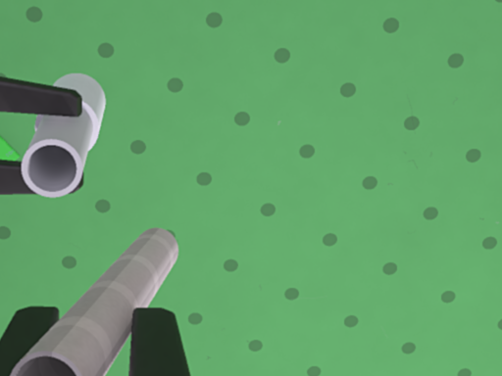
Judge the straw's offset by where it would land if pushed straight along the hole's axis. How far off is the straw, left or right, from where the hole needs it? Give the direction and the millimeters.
24.9 mm right
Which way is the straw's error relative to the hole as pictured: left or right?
Right
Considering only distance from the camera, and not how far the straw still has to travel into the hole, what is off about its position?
It is too far from the camera
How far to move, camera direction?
4.9 mm toward the camera.
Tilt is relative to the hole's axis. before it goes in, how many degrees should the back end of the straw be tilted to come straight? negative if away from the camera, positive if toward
-12°
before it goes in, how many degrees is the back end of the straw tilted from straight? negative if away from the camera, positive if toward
+12°
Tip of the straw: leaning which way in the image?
Right
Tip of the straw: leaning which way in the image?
Right
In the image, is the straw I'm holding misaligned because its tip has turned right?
Yes
